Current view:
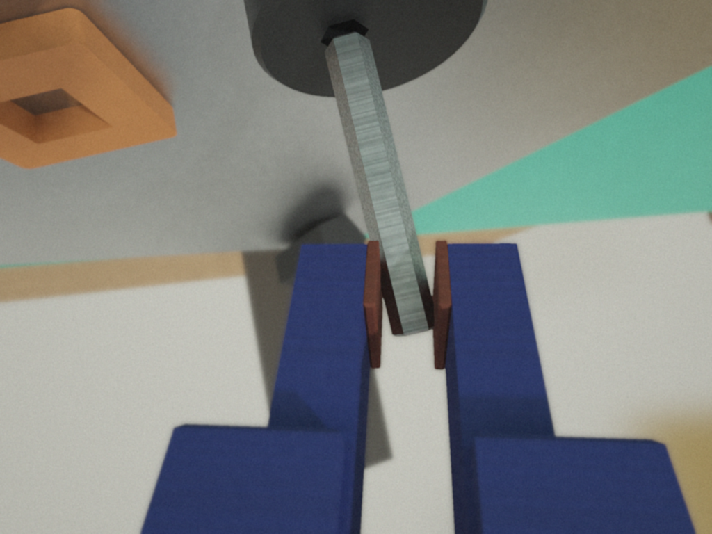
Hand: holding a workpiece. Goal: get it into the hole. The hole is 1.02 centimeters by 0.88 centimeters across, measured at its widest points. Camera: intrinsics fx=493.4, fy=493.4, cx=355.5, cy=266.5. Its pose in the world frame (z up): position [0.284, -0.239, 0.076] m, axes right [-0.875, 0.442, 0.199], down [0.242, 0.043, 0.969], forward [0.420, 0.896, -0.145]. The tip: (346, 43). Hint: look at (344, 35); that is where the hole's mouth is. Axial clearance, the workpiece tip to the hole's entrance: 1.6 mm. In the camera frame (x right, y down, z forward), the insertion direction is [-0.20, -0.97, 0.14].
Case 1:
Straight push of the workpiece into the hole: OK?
Not yet. Tilt the workpiece's back end 5° toward the viewer, pivoting on its tip. Then guide it straight in.
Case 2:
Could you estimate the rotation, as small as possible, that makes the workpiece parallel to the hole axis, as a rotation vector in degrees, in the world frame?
[5, -1, 0]
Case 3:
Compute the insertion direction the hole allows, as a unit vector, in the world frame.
[0.00, 0.00, -1.00]
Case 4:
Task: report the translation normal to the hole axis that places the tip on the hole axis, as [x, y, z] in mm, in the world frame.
[0.0, -0.2, 0.0]
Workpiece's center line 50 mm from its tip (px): (403, 282)
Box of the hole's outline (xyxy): [321, 19, 367, 50]
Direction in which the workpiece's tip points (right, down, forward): [-0.23, -0.97, 0.06]
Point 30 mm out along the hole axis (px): (374, 174)
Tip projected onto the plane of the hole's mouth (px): (344, 36)
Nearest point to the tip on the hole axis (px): (346, 42)
